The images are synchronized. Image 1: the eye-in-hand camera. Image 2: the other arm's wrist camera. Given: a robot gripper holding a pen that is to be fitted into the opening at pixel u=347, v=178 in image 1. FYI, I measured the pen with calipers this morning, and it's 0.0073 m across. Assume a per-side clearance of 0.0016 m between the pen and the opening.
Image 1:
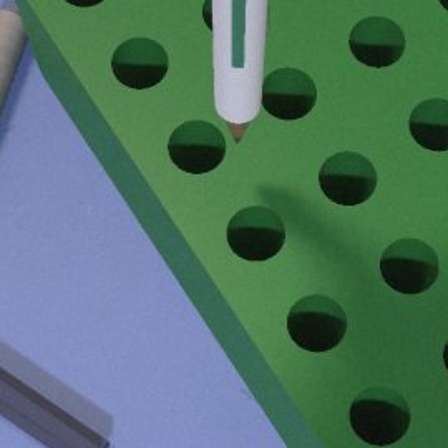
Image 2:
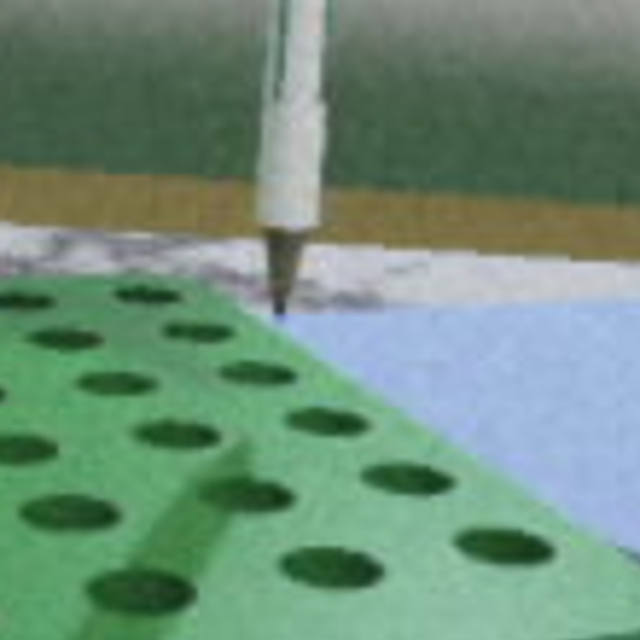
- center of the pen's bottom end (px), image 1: (237, 141)
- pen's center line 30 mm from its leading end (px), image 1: (239, 31)
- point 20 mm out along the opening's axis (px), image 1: (362, 118)
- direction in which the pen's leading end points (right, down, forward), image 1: [-0.02, 0.16, 0.99]
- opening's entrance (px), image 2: (116, 383)
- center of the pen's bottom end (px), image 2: (279, 320)
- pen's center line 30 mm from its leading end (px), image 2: (296, 77)
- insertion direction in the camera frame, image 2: [-0.07, 0.97, 0.22]
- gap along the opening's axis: 11 mm
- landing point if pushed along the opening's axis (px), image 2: (272, 403)
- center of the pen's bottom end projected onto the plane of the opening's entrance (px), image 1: (237, 171)
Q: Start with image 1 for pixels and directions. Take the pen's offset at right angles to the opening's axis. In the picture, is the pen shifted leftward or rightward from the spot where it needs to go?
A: It's shifted leftward.
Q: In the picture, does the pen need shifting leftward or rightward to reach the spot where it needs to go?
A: It needs shifting rightward.
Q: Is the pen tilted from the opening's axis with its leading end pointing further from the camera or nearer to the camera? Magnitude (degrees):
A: further, 1 deg
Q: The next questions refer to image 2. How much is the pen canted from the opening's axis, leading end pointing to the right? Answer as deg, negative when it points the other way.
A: 0
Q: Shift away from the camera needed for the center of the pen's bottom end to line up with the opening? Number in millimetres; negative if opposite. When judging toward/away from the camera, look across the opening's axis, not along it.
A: +4
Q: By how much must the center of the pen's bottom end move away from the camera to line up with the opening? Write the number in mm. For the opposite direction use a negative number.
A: +4
